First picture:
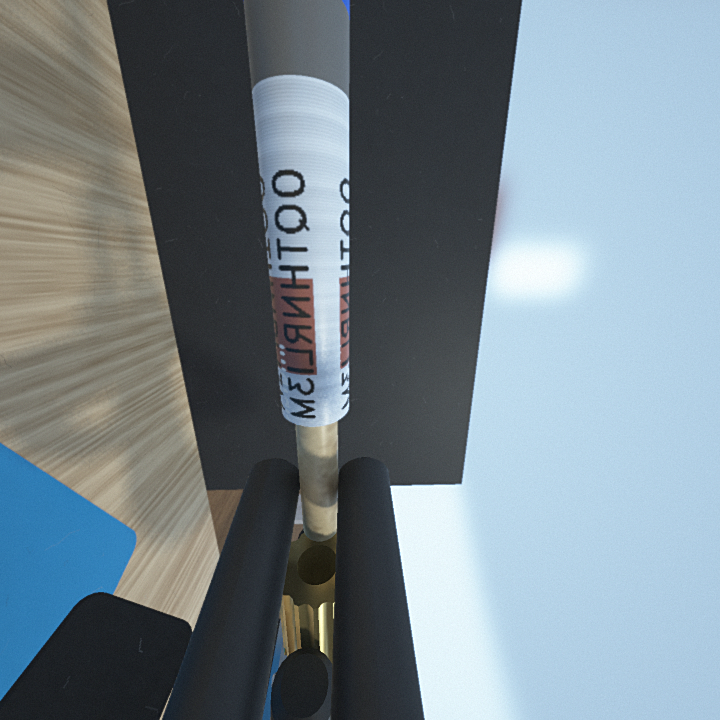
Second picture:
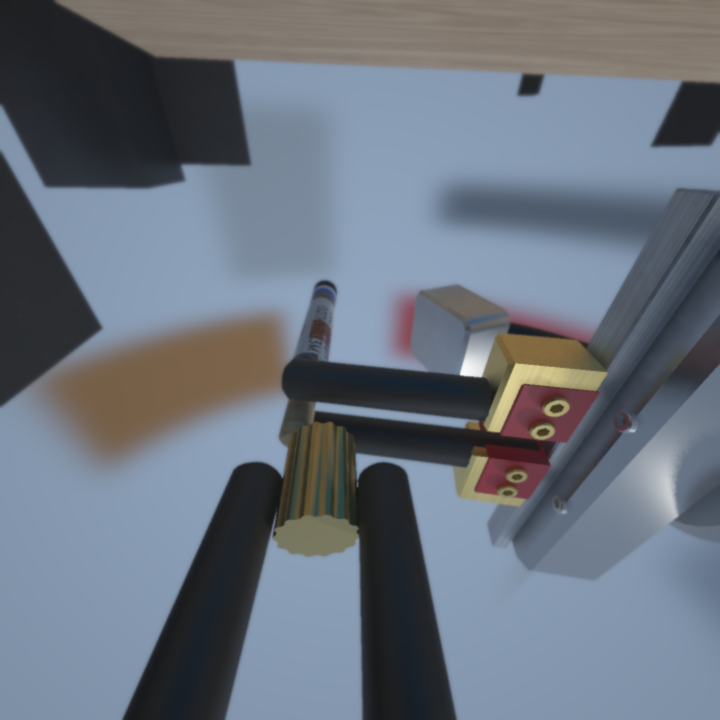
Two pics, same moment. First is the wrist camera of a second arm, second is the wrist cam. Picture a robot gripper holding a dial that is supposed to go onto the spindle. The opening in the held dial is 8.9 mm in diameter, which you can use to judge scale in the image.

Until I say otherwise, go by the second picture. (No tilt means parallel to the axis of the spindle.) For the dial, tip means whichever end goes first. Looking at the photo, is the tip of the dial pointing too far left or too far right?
It's pointing too far left.
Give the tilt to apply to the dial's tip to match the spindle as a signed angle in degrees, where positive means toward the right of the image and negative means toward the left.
+2°
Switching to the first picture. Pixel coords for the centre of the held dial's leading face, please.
(317, 563)
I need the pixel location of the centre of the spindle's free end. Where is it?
(321, 528)
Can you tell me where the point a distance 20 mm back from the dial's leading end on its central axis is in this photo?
(319, 623)
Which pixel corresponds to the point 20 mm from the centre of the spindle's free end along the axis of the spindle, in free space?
(323, 581)
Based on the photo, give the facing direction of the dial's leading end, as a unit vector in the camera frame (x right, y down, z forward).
[0.02, -0.95, -0.32]
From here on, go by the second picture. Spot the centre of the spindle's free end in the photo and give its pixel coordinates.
(293, 441)
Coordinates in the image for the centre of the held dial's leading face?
(322, 444)
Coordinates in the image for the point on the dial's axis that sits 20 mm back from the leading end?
(317, 522)
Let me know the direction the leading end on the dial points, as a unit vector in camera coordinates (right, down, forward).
[-0.06, -0.56, 0.82]
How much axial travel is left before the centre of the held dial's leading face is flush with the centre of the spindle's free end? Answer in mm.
1.2 mm
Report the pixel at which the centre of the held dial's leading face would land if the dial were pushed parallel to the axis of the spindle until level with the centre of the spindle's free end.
(322, 441)
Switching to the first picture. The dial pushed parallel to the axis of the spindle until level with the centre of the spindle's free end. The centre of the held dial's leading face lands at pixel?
(317, 560)
